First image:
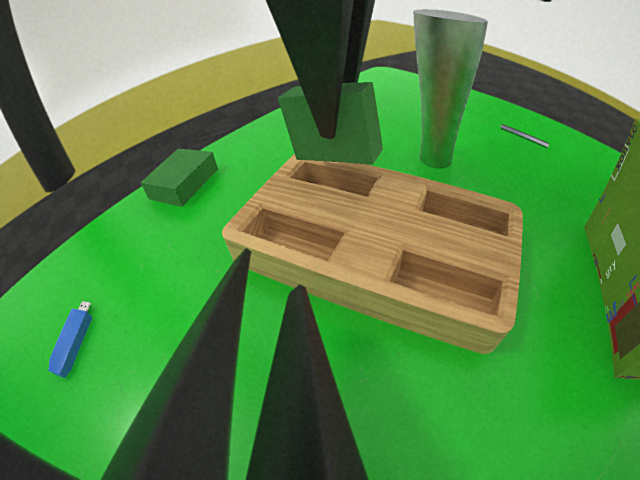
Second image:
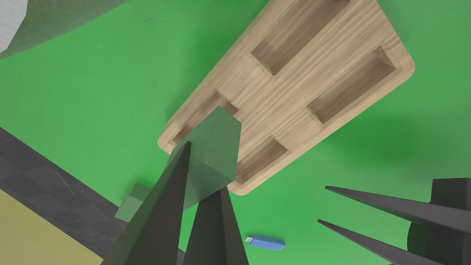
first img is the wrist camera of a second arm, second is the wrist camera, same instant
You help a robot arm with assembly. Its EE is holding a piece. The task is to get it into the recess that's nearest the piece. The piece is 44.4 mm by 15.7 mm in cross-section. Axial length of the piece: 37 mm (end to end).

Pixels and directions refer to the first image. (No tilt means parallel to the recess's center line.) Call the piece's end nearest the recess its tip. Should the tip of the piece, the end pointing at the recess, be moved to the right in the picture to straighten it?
No
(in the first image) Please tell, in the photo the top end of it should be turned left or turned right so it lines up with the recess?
right
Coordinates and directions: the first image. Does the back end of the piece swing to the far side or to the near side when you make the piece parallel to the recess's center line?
Near side
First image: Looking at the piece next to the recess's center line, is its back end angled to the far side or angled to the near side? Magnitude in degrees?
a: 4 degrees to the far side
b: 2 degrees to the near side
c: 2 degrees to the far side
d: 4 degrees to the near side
a
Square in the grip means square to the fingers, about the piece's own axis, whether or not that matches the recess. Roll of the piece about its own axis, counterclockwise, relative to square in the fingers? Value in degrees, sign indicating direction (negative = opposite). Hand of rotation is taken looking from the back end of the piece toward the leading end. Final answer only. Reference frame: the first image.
0
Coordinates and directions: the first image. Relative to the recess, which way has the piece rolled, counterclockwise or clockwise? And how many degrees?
0 degrees
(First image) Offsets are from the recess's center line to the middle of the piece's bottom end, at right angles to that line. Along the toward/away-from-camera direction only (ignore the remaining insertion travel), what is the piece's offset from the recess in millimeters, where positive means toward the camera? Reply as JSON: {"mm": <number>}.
{"mm": 1.9}
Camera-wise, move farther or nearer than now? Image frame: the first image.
Farther
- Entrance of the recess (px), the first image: (333, 174)
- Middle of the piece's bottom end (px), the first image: (338, 154)
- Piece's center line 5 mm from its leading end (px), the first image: (336, 146)
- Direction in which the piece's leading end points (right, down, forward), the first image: [0.22, 0.72, 0.66]
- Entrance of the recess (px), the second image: (203, 127)
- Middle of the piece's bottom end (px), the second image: (205, 136)
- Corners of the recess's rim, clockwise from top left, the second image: (215, 92), (239, 111), (193, 156), (171, 142)
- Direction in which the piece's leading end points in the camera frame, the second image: [0.11, -0.64, 0.76]
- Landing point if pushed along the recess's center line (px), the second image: (207, 123)
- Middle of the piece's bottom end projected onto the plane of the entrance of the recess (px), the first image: (340, 176)
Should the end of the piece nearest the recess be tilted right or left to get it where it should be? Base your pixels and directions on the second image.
left
